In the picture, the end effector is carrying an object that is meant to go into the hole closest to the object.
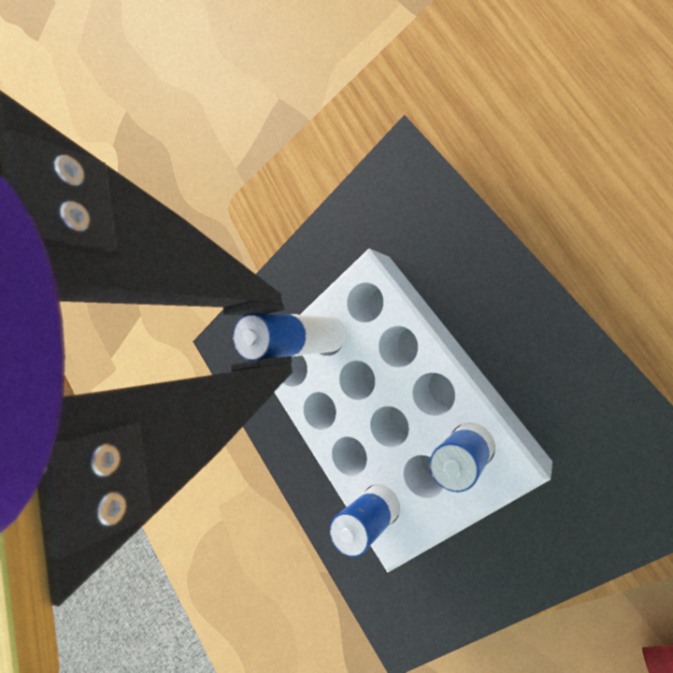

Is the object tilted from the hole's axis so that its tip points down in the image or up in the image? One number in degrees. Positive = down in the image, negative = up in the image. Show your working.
Tip at (330, 333)
50 mm back along its center line: (251, 337)
If it were straight, that would be at (250, 335)
The difference has a component of 2.3 px down in the image
At about 3.37 px/mm, that's 2.3 / 3.37 = 0.7 mm
Its rear end leans asin(0.7 / 50) = 1° that way, so its tip points up in the image
So: -1

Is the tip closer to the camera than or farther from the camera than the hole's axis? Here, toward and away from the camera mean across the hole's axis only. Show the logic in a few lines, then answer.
Tip at (330, 333), hole at (326, 337)
Gap along the axis ≈ 0.9 mm
Pushed straight in, it lands at (331, 333)
Its miss has a component of 4.4 px closer to the camera
Scale that way ≈ 2.2 px/mm
Offset = 4.4 / 2.2 = 2.0 mm
So: closer

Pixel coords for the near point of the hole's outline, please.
(344, 336)

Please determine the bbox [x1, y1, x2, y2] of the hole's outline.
[310, 317, 344, 356]

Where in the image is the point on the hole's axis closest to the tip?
(325, 337)
